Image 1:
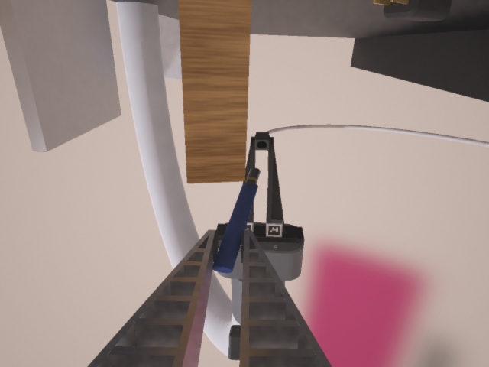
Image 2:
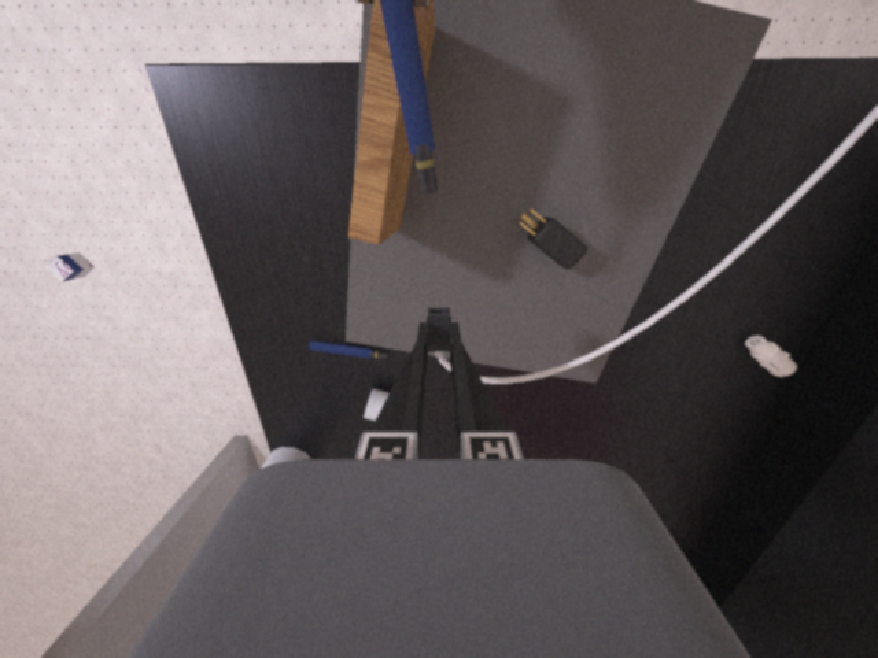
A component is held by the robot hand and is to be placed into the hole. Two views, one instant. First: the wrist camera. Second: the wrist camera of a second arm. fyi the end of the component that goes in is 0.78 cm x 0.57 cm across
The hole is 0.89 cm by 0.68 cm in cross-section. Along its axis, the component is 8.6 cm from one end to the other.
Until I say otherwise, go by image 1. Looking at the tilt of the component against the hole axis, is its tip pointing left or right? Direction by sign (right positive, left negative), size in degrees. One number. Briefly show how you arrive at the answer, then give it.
Tip at (255, 170)
50 mm back along its center line: (238, 220)
If it were straight, that would be at (252, 205)
The difference has a component of 13.3 px left
At about 1.68 px/mm, that's 13.3 / 1.68 = 7.9 mm
Its rear end leans asin(7.9 / 50) = 9° that way, so its tip points right
Final answer: 9
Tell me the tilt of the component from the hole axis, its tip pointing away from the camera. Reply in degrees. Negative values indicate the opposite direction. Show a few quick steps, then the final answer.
If it were straight, the component would be seen about 24° from end-on
It's seen about 39° from end-on
Its rear end leans 39 - 24 = 15° farther from the camera, so its tip points closer to the camera
Final answer: -15
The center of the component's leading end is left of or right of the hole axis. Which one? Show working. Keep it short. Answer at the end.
Tip at (255, 170), hole at (262, 145)
Gap along the axis ≈ 61.3 mm
Pushed straight in, it lands at (257, 143)
Its miss has a component of 4.8 px left
Scale that way ≈ 1.1 px/mm
Offset = 4.8 / 1.1 = 4.4 mm
Final answer: left
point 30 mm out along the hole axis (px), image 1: (261, 156)
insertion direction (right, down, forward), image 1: [0.05, -0.43, 0.90]
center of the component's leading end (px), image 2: (430, 192)
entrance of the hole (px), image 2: (438, 310)
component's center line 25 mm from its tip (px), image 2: (419, 130)
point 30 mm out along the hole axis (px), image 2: (438, 257)
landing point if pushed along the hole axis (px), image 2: (431, 310)
